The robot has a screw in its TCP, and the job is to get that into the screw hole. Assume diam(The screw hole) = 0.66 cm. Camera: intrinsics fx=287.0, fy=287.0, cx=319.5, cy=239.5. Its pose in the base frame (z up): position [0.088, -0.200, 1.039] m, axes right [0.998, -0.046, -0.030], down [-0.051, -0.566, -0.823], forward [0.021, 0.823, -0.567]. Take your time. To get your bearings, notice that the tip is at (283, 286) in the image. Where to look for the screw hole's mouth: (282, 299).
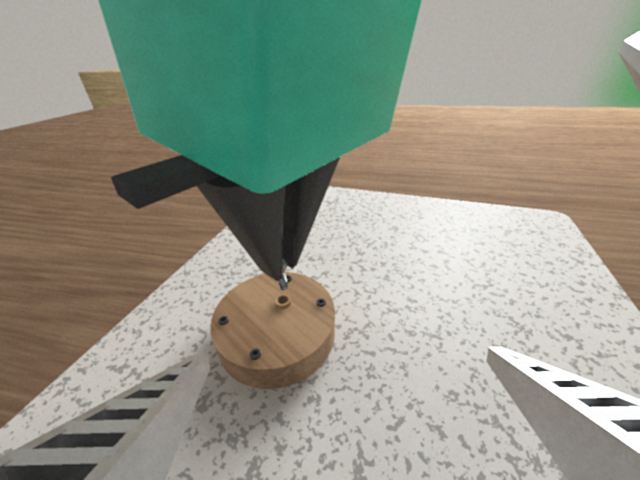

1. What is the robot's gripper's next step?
Tilt the screw's rear end 2° right and 20° farther from the camera, pivoting on its tip. Shift the screw 0.0018 m left and 0.0018 m farther from the camera. Then guide it straight in.
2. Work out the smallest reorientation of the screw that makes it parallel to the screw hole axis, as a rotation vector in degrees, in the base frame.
[-20, -1, 0]
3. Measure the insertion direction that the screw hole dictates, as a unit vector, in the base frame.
[0.00, 0.00, -1.00]
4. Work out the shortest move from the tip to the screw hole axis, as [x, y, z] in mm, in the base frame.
[-2.0, 1.5, 0.0]
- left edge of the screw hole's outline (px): (277, 300)
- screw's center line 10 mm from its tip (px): (281, 279)
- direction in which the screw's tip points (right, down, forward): [0.00, 0.58, 0.82]
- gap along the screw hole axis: 0.0120 m
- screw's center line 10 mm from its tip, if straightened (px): (282, 274)
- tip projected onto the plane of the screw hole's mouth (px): (285, 301)
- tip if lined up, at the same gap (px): (280, 285)
